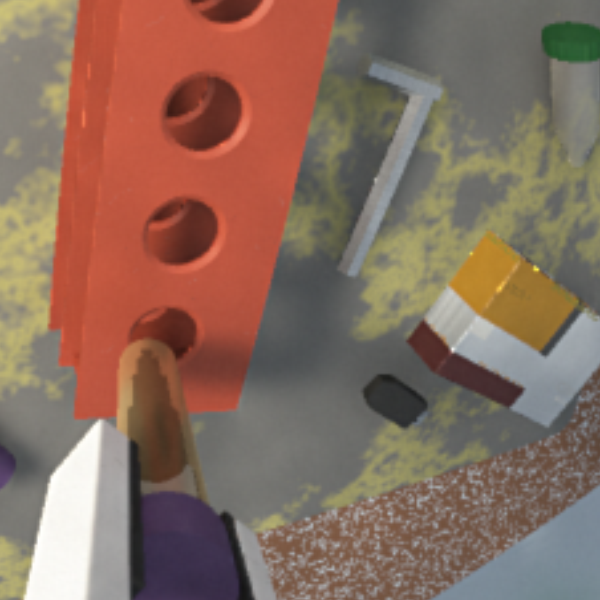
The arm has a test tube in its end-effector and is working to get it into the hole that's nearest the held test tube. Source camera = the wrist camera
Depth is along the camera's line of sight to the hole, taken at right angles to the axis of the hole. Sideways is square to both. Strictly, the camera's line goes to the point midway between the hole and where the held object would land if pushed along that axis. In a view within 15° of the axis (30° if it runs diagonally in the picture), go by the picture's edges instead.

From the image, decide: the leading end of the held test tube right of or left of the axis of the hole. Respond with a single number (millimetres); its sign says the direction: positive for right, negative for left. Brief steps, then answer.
Tip at [147, 365], hole at [165, 339]
Gap along the axis ≈ 11.0 mm
Pushed straight in, it lands at [136, 339]
Its miss has a component of 26.5 px left
Scale that way ≈ 4.02 px/mm
Offset = 26.5 / 4.02 = 6.6 mm
So: -6.6
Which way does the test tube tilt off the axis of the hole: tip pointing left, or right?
right
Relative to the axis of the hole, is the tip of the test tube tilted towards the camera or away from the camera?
away
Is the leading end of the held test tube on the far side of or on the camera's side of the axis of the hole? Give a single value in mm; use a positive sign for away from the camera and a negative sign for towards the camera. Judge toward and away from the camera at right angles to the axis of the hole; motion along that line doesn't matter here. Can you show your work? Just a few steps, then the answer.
Tip at [147, 365], hole at [165, 339]
Gap along the axis ≈ 11.0 mm
Pushed straight in, it lands at [136, 339]
Its miss has a component of 12.3 px towards the camera
Scale that way ≈ 3.17 px/mm
Offset = 12.3 / 3.17 = 3.9 mm
So: -3.9
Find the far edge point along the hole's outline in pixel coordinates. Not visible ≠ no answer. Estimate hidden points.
[176, 363]
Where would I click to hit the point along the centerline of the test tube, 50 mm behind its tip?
[155, 444]
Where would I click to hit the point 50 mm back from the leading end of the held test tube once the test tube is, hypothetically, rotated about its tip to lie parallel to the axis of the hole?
[215, 520]
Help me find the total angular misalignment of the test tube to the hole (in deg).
25°
